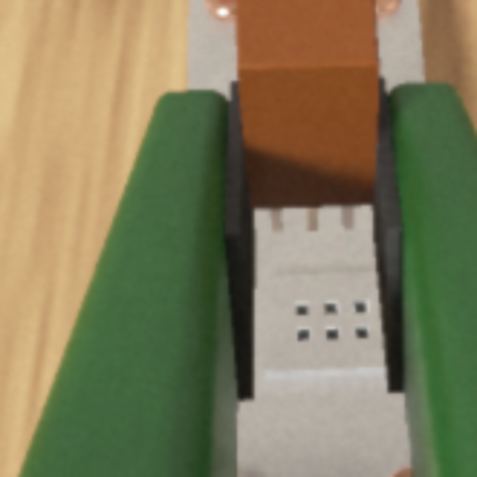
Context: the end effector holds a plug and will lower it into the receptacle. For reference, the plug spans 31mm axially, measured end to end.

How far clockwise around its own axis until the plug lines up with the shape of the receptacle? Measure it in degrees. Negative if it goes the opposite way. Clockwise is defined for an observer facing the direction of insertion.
0.4
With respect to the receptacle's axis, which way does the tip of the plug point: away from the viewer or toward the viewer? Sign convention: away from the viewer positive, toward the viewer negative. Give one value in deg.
4.2
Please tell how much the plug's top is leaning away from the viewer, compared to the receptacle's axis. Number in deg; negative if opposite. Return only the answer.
-4.2
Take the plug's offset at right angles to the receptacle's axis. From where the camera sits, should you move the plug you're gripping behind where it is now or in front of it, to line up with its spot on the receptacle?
Behind
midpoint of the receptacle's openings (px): (332, 320)
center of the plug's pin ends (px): (312, 210)
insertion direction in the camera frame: [-0.05, 0.53, 0.84]
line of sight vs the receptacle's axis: 29.5°
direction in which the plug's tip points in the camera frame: [-0.06, 0.47, 0.88]
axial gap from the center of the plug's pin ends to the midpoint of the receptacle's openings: 33.4 mm
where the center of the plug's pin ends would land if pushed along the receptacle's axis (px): (318, 368)
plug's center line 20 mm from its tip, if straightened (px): (307, 85)
